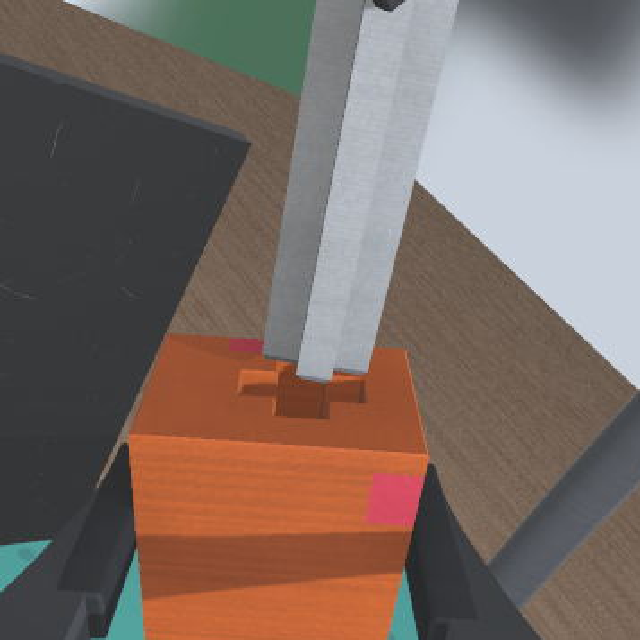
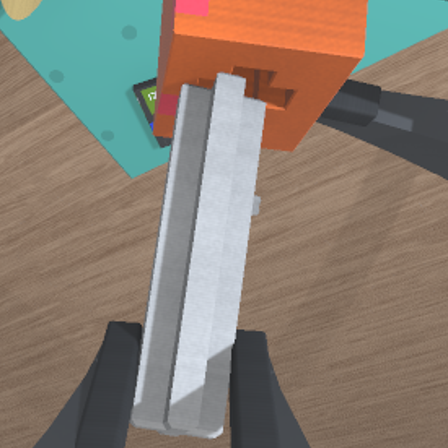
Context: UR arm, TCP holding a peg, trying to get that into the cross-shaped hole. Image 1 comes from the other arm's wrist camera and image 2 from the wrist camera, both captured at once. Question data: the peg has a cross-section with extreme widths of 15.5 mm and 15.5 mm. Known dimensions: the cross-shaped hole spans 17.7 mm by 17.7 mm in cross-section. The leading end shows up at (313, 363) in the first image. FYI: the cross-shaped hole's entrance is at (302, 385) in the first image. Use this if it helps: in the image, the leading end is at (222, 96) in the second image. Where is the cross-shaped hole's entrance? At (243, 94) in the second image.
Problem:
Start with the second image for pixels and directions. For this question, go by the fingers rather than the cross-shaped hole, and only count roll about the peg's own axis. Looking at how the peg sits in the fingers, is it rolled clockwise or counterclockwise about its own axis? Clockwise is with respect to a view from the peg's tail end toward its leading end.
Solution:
clockwise

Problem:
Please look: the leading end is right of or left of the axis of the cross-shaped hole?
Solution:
left

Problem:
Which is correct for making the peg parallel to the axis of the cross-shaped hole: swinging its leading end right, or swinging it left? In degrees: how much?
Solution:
left, 4°

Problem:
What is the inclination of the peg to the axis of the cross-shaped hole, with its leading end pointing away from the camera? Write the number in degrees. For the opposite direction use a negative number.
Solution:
6

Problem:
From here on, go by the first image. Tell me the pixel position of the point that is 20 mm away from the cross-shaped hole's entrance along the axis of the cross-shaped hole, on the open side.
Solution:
(314, 244)

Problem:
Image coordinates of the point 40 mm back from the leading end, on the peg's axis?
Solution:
(378, 38)

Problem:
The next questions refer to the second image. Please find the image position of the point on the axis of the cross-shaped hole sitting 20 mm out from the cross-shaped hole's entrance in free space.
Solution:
(235, 200)

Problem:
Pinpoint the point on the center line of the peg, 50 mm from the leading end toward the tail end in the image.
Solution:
(184, 361)

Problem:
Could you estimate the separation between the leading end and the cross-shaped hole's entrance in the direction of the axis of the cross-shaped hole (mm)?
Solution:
1.7 mm

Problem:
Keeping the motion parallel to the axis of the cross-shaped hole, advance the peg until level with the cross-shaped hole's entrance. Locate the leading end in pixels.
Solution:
(222, 87)

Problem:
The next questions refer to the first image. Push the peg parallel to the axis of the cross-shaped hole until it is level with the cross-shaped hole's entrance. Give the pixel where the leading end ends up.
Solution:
(312, 373)

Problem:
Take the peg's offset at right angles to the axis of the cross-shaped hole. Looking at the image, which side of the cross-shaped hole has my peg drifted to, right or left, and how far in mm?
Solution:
Right, 1.4 mm

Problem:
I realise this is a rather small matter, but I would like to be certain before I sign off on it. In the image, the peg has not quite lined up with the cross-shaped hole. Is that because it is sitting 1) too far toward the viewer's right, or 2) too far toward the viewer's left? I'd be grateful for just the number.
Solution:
1
